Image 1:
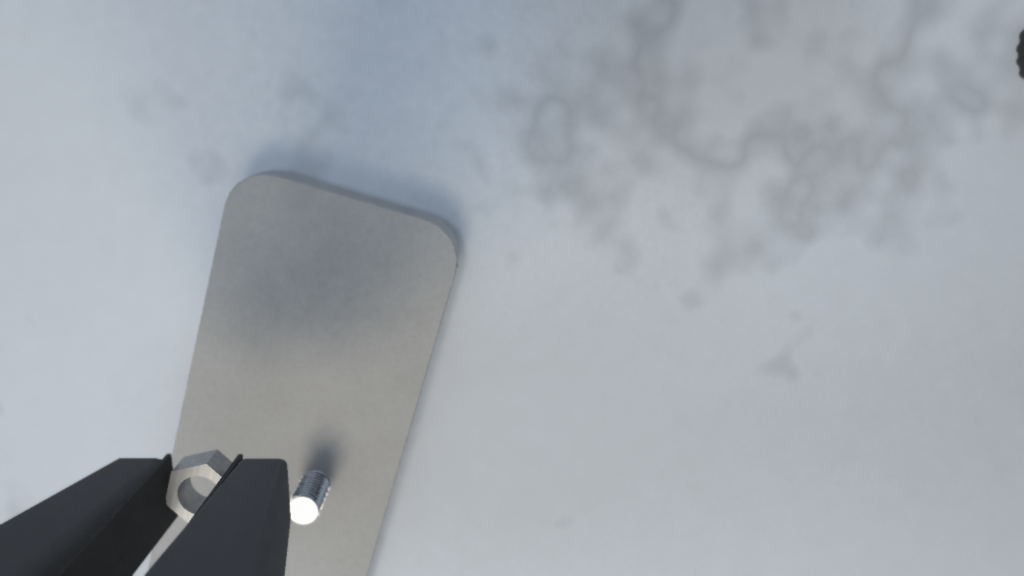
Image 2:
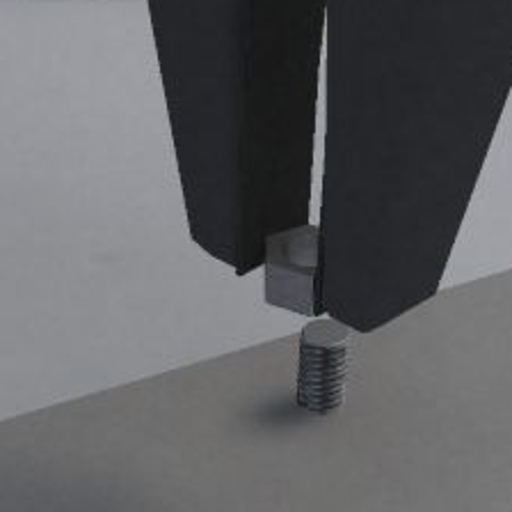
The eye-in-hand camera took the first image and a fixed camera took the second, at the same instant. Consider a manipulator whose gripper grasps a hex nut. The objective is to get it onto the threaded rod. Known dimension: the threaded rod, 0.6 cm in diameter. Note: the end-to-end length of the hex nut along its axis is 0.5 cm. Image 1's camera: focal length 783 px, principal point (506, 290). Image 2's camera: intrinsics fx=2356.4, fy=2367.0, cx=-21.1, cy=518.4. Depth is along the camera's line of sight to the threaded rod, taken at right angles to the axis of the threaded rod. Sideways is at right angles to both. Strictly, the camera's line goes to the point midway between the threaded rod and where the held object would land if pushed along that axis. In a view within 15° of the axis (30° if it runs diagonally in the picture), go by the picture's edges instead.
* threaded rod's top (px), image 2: (325, 331)
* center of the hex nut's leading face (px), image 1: (211, 479)
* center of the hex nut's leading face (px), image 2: (308, 291)
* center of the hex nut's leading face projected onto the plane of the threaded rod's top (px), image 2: (300, 415)
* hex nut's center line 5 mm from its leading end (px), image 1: (199, 495)
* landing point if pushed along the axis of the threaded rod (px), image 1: (244, 434)
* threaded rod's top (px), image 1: (302, 510)

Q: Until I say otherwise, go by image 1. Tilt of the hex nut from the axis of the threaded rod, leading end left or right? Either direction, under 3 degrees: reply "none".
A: none

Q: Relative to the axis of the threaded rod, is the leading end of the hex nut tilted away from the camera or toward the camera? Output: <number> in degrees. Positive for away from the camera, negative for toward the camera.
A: -0.1

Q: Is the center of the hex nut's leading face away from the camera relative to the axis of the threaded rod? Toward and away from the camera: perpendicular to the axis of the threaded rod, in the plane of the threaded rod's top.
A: no
